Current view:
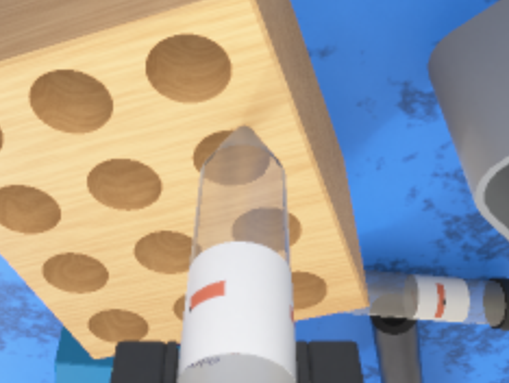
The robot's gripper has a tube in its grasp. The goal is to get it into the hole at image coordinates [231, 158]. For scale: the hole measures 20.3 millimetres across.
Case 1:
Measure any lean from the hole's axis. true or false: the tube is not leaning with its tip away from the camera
false
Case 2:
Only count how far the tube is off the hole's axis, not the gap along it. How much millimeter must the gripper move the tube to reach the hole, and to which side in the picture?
3.2 mm to the left
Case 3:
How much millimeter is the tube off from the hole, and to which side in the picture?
3.2 mm to the right
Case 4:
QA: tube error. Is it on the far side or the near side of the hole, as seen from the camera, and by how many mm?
Near side, 10.3 mm
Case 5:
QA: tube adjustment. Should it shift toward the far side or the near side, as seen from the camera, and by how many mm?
Far side, 10.3 mm
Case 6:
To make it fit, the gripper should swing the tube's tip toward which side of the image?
Left
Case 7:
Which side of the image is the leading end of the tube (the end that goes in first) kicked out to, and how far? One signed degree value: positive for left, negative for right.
-2°
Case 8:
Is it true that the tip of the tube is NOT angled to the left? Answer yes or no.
yes
